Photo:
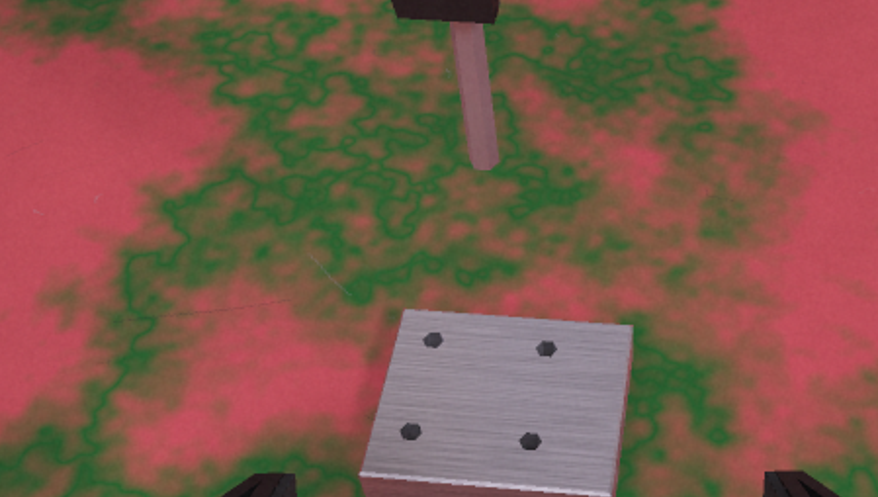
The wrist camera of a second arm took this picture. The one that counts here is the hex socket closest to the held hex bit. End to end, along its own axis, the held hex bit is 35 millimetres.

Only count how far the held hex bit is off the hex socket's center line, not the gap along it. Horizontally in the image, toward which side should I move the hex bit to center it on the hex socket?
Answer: The right.
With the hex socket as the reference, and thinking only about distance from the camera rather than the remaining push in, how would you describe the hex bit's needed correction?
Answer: Further from the camera
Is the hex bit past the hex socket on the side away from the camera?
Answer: No
